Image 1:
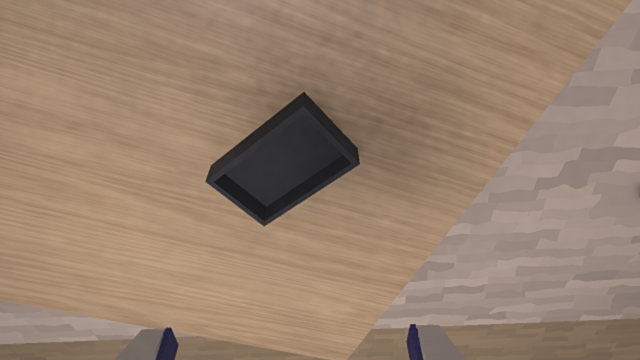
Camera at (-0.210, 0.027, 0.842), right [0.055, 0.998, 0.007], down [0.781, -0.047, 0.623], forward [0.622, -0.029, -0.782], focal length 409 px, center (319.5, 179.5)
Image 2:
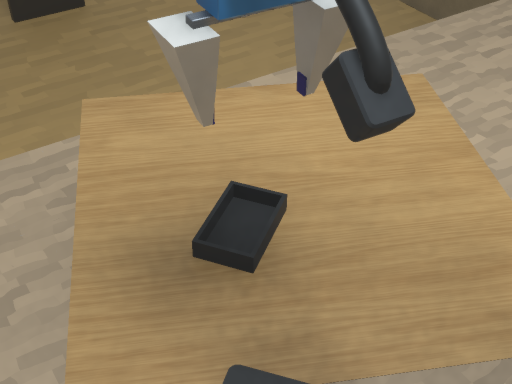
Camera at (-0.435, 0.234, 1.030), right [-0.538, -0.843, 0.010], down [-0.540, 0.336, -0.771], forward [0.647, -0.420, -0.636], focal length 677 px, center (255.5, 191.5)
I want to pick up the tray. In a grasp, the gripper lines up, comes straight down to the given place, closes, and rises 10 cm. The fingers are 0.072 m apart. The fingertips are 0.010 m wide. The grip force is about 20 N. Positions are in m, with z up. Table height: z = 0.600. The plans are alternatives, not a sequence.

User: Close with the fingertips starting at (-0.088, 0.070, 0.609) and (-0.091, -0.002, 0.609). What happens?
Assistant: A finger catches its edge, and pushes it aside.

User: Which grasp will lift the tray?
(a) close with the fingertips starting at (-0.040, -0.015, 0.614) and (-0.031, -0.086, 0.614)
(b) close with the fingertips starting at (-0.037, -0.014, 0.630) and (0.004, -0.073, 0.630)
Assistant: (a)

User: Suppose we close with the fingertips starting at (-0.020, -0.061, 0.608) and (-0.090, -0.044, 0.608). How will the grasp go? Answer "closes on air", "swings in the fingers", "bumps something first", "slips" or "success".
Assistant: slips

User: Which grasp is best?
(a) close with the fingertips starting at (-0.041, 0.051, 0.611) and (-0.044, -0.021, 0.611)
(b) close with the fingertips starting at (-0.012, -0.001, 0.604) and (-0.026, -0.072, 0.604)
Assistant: (a)

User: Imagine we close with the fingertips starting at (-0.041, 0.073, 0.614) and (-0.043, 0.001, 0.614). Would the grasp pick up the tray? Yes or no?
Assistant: Yes

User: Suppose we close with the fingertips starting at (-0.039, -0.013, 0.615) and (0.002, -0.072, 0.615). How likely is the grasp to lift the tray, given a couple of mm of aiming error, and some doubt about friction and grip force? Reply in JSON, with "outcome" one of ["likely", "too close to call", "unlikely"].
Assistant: {"outcome": "likely"}

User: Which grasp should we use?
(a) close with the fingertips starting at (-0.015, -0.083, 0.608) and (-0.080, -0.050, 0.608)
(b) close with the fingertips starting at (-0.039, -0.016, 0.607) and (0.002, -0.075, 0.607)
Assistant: (b)

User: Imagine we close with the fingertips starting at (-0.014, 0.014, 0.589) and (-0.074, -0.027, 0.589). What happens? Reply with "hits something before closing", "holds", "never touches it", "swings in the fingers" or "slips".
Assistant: hits something before closing

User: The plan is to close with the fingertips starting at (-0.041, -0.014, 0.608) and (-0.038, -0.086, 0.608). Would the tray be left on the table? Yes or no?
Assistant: No
